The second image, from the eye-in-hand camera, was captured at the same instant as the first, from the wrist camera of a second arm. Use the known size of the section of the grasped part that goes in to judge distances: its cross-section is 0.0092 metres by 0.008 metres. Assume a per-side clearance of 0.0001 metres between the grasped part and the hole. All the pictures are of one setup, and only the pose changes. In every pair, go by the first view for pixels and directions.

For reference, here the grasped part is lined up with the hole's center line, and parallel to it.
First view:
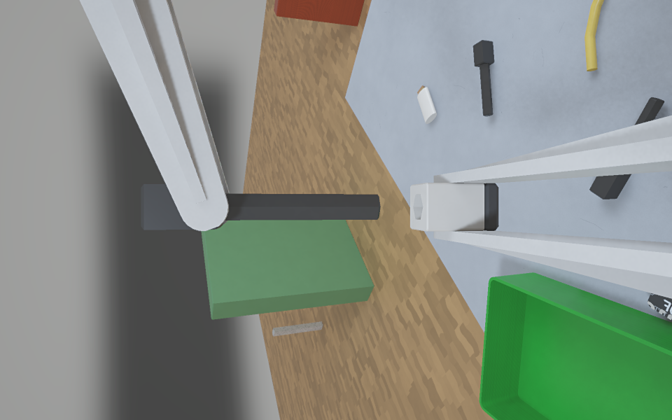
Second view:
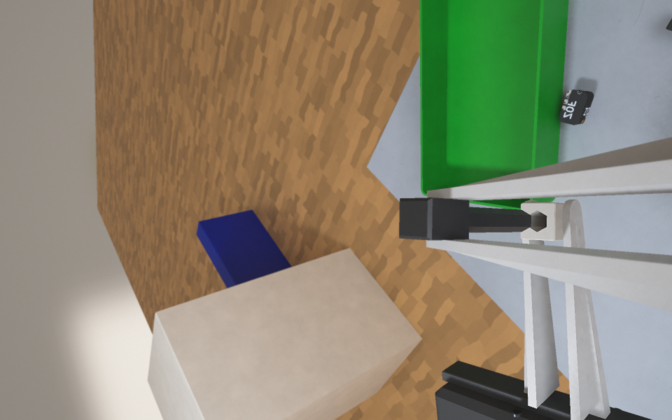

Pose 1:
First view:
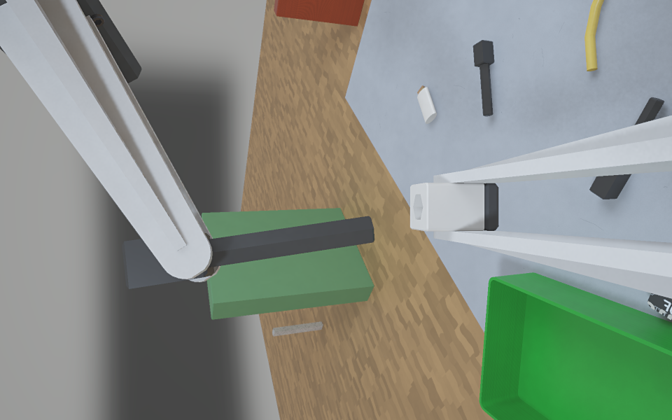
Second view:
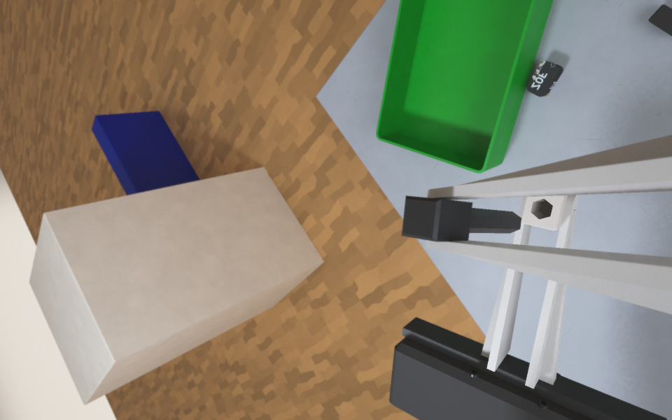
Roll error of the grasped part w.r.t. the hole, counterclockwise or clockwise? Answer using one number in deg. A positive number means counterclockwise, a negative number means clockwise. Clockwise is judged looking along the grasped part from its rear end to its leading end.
7

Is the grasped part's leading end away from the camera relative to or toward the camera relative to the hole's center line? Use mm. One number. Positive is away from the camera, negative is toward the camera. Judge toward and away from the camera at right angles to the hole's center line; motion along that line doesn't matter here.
-6.7

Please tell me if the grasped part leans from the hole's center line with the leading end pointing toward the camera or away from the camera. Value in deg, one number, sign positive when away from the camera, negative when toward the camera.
-2

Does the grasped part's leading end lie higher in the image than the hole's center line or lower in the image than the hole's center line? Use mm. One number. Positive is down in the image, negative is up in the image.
6.9
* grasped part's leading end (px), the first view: (371, 229)
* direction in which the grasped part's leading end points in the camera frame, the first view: [0.98, -0.14, 0.11]

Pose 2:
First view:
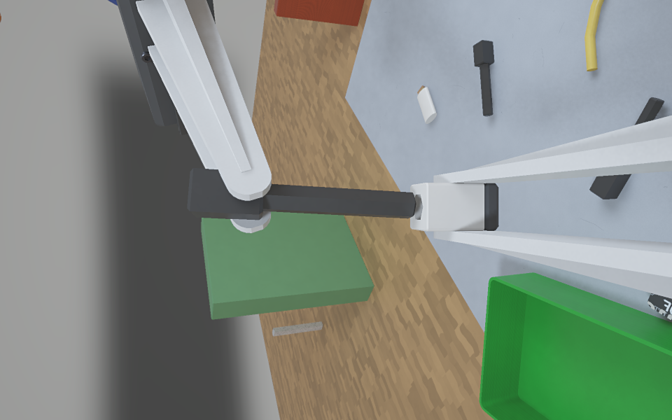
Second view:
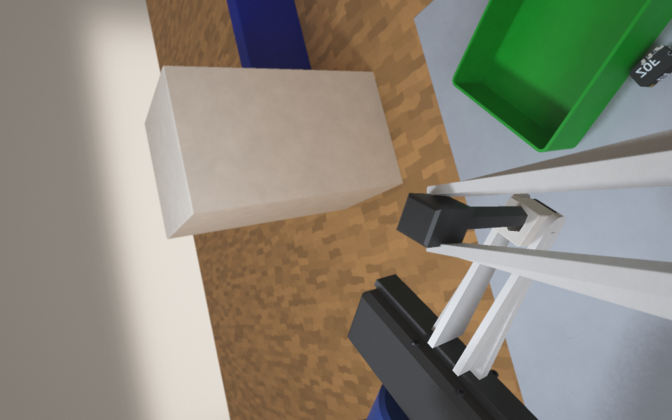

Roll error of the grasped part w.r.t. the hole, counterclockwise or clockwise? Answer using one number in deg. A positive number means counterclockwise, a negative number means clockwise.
9

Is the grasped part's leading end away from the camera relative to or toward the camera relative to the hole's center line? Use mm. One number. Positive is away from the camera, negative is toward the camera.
2.8

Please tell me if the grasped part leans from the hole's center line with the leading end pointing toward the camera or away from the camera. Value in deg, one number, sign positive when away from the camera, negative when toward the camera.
0

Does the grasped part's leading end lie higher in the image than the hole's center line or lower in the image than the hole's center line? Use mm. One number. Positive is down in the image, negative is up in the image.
-0.4
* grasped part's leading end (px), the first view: (412, 205)
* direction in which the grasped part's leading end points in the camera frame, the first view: [0.99, 0.05, 0.15]

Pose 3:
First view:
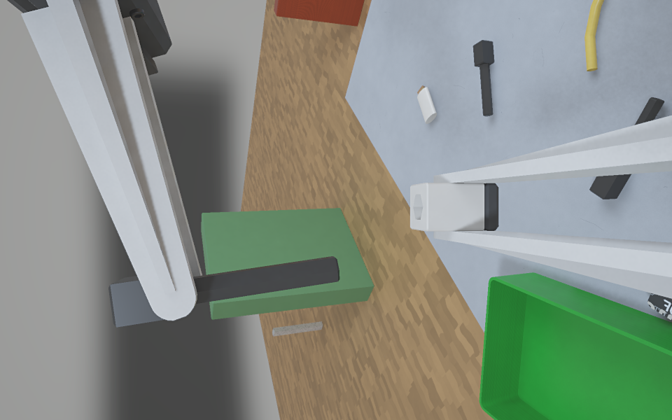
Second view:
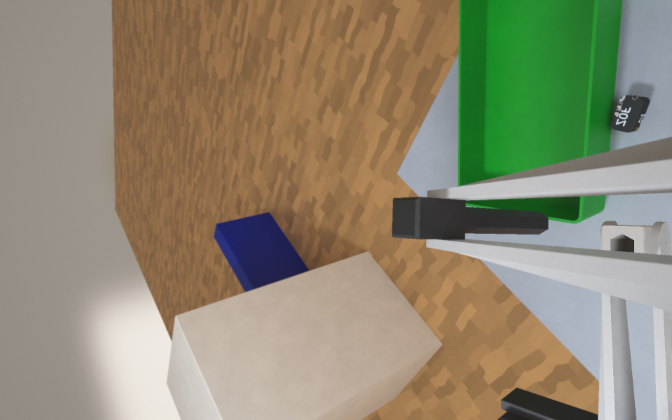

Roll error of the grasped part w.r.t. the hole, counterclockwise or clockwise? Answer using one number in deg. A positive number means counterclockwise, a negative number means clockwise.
0

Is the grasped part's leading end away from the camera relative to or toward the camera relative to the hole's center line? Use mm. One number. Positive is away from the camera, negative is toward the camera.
9.6

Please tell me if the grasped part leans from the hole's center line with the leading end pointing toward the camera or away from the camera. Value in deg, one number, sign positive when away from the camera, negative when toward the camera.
-1

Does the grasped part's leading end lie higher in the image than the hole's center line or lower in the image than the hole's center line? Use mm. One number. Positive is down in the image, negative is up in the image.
19.7
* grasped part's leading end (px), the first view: (337, 268)
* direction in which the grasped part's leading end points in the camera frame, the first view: [0.98, -0.13, 0.13]

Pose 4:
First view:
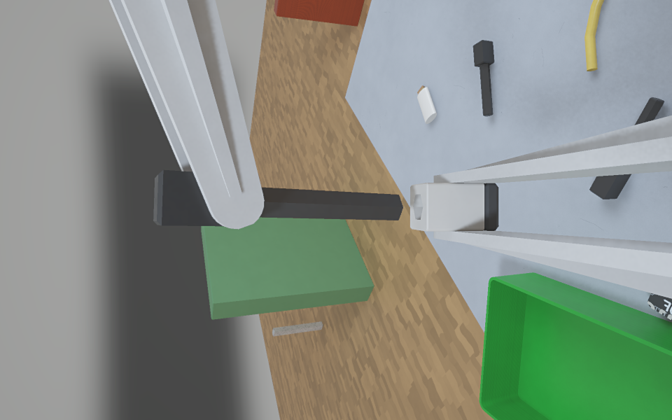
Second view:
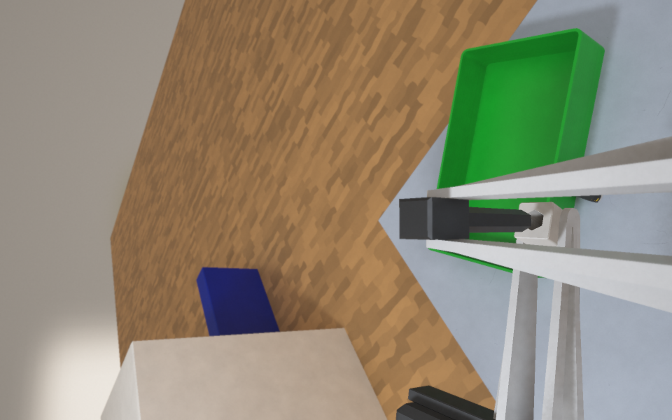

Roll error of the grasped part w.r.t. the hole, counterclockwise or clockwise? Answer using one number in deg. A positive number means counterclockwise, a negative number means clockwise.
2

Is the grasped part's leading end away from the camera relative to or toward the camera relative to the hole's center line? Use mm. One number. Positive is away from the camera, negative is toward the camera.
-3.1

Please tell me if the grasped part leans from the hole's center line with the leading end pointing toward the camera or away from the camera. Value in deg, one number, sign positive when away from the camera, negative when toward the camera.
18

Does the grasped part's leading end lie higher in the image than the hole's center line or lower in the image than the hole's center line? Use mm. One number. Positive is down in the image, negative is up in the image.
0.2
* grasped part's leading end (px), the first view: (396, 207)
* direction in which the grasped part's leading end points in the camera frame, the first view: [0.90, 0.03, 0.43]
